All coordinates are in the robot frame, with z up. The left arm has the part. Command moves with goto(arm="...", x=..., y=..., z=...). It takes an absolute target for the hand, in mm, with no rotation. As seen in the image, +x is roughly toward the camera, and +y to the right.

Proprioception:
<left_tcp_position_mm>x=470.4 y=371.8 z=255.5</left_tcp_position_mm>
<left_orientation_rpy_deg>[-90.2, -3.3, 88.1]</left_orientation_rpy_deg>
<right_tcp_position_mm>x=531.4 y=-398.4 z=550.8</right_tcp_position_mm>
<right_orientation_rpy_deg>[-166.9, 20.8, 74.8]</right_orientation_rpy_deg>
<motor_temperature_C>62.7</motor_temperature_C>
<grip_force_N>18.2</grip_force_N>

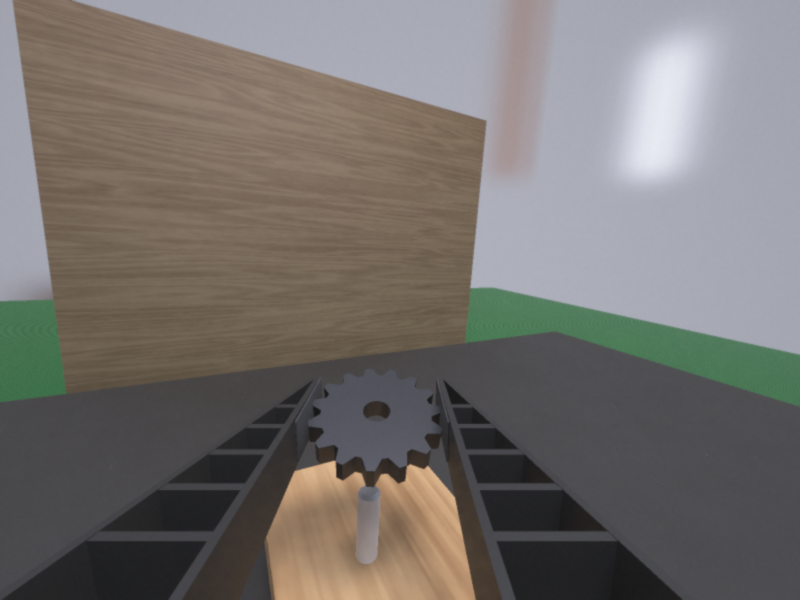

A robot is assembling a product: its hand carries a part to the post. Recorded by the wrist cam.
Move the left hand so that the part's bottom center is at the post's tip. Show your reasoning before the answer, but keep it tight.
Now at x=470.4 y=371.8 z=255.5
Move by x=2.6 y=-1.4 z=-27.3
x: 470.4 + 2.6 = 473.0
y: 371.8 - 1.4 = 370.4
z: 255.5 - 27.3 = 228.2
Answer: goto(arm="left", x=473.0, y=370.4, z=228.2)

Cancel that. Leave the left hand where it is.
goto(arm="left", x=470.4, y=371.8, z=255.5)
